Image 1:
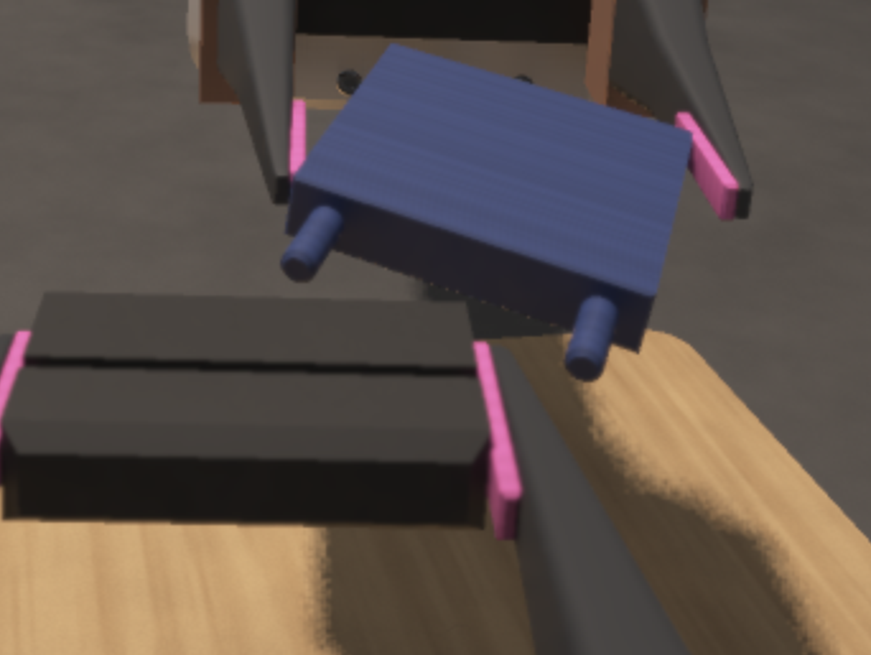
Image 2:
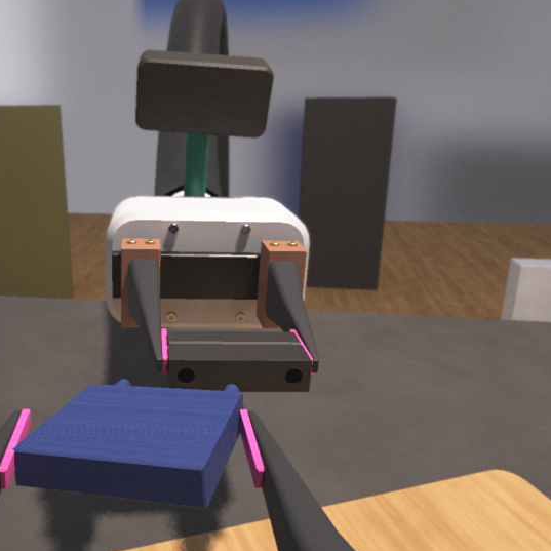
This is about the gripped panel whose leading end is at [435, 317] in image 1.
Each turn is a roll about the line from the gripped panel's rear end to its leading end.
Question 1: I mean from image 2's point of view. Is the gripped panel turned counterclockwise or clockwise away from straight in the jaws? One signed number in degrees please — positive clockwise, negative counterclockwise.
-5.8
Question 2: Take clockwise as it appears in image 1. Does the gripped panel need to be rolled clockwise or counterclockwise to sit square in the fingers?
counterclockwise
